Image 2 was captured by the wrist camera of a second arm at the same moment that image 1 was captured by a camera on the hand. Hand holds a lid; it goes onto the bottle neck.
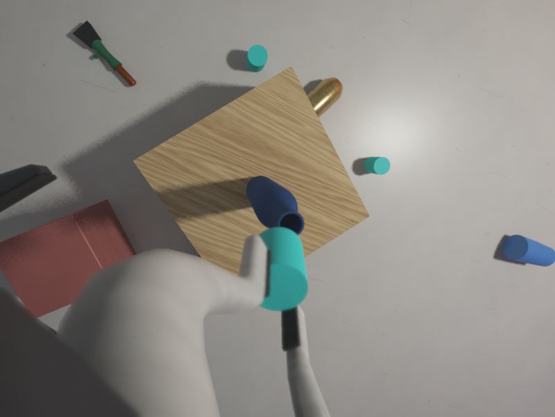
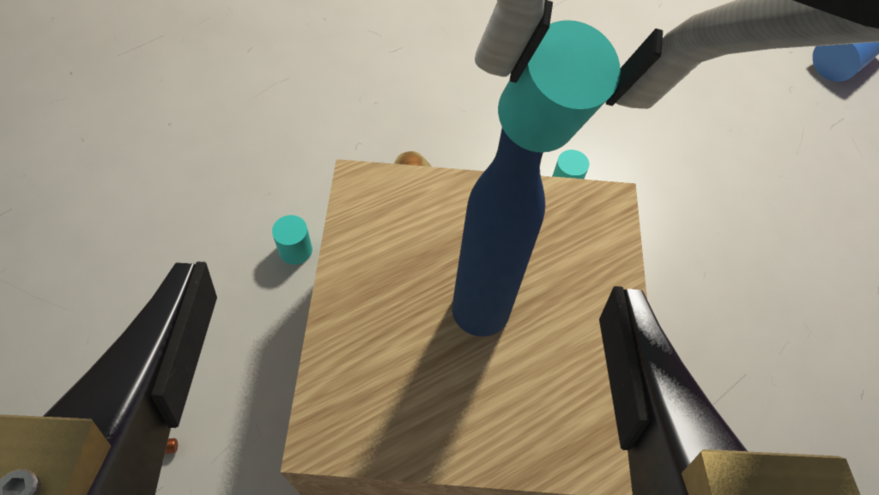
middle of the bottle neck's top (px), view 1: (291, 224)
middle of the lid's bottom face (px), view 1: (278, 248)
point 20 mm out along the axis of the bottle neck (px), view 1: (304, 239)
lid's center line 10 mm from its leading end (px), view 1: (278, 266)
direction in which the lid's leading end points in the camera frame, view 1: [0.00, -0.43, 0.90]
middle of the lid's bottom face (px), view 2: (537, 113)
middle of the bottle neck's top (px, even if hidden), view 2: (526, 125)
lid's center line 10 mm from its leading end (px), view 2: (554, 90)
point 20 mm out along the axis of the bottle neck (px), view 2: (543, 58)
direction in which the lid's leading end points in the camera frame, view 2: [-0.16, 0.22, 0.96]
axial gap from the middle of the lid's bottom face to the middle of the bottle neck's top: 13.8 mm
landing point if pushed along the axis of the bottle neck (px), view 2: (526, 156)
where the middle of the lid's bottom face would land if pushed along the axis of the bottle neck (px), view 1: (271, 236)

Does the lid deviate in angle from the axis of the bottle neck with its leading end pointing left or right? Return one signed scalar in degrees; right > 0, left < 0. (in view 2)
-11

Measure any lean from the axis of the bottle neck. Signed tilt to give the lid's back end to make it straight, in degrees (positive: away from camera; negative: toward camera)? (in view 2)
+14°

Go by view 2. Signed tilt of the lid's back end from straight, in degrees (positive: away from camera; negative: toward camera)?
-14°

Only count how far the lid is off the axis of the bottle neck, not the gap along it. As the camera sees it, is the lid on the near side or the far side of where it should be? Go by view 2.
the near side

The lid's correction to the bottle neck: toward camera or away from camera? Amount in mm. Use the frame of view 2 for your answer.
Away from camera, 8.4 mm.

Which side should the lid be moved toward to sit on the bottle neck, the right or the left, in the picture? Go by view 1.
right

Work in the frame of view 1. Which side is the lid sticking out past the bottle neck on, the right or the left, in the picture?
left
